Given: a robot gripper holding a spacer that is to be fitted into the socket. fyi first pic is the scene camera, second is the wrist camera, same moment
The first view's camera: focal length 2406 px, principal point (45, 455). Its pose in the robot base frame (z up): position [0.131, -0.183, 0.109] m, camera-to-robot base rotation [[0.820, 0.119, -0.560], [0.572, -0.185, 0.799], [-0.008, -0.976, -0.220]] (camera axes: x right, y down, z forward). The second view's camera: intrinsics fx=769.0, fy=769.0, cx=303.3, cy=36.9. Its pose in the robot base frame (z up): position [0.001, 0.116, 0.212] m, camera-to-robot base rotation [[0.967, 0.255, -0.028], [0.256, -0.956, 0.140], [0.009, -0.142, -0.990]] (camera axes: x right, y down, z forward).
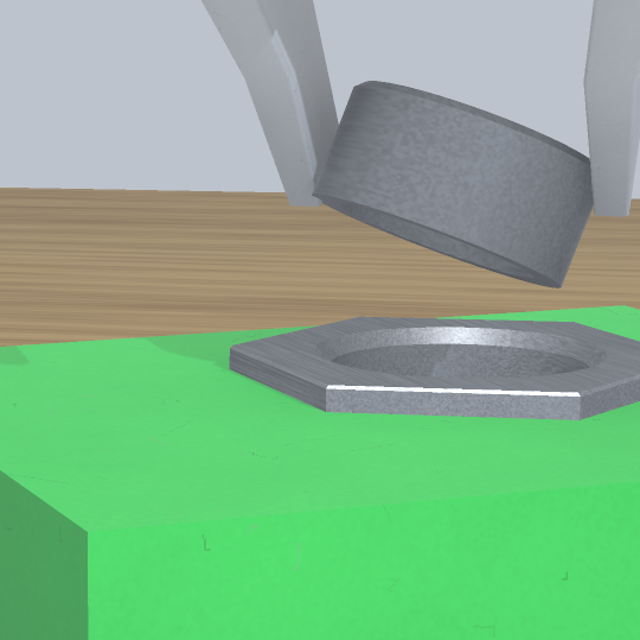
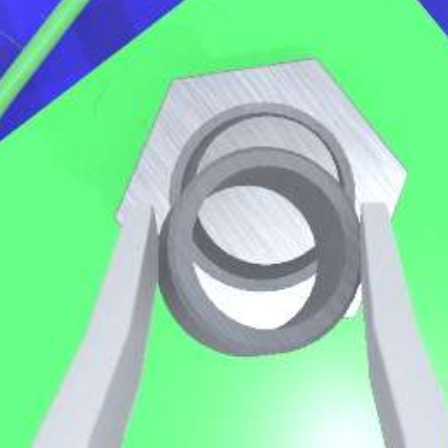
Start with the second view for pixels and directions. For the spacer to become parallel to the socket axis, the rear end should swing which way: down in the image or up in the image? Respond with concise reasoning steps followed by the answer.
Leading end at (248, 257)
10 mm back along its center line: (262, 249)
If it were straight, that would be at (245, 265)
The difference has a component of 15.8 px up in the image
At about 6.1 px/mm, that's 15.8 / 6.1 = 2.6 mm
Its rear end leans asin(2.6 / 10) = 15° that way, so its leading end points down in the image
Answer: down

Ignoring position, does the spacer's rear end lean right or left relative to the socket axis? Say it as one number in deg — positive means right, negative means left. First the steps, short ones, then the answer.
Leading end at (248, 257)
10 mm back along its center line: (262, 249)
If it were straight, that would be at (245, 265)
The difference has a component of 17.3 px right
At about 5.92 px/mm, that's 17.3 / 5.92 = 2.9 mm
Its rear end leans asin(2.9 / 10) = 17° that way, so its leading end points left
Answer: 17

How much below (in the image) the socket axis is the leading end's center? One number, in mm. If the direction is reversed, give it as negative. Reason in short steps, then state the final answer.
Leading end at (248, 257), socket at (262, 195)
Gap along the axis ≈ 15.8 mm
Pushed straight in, it lands at (253, 246)
Its miss has a component of 50.9 px down in the image
Scale that way ≈ 5.06 px/mm
Offset = 50.9 / 5.06 = 10.1 mm
Answer: 10.1

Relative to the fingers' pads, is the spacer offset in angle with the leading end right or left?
left
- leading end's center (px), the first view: (435, 241)
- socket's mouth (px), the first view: (459, 351)
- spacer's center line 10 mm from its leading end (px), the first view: (464, 166)
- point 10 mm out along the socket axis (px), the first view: (461, 275)
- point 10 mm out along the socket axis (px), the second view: (259, 198)
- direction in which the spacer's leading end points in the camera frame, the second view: [-0.30, 0.39, 0.87]
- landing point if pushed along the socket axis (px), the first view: (432, 363)

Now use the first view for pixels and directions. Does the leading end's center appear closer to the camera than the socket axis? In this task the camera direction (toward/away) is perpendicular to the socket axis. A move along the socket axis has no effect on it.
yes

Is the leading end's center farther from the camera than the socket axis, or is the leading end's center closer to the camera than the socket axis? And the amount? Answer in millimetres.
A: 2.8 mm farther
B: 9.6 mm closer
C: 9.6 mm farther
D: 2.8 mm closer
B

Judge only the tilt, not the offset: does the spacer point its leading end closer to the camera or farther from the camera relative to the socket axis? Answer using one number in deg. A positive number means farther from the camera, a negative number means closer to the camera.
-12

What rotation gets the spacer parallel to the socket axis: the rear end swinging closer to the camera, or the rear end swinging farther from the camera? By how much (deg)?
12° closer

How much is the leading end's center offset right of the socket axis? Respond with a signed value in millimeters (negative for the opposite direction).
-3.5

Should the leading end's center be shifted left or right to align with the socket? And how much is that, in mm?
3.5 mm right
